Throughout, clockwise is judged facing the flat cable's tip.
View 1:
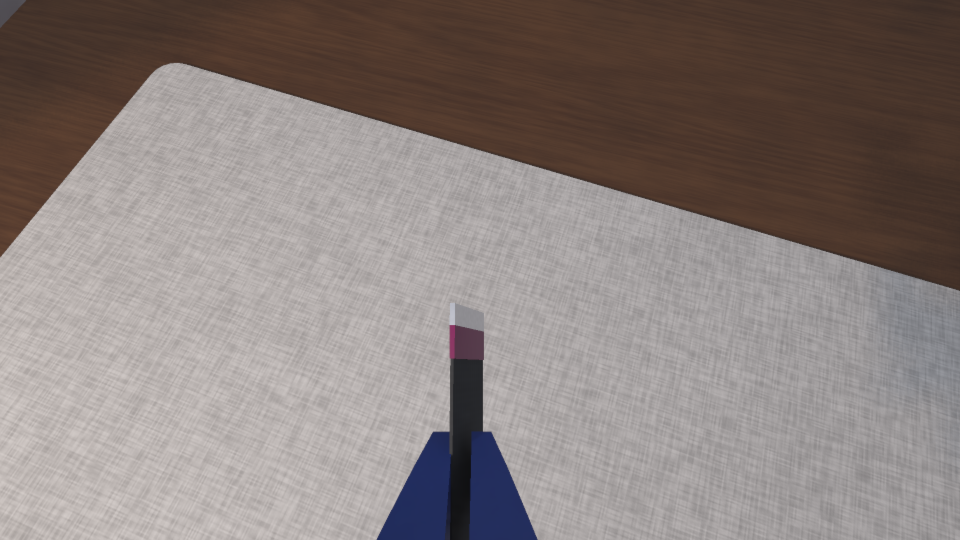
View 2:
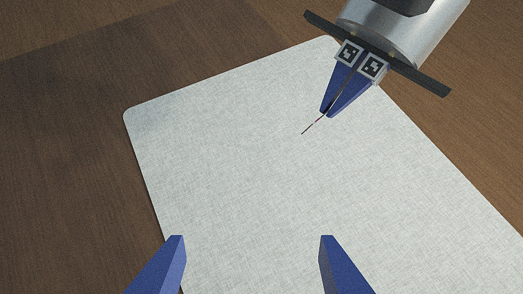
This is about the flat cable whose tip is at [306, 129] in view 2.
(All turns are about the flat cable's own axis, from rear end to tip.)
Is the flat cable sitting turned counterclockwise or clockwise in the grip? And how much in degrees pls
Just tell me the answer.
17° clockwise
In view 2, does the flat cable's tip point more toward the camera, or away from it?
toward
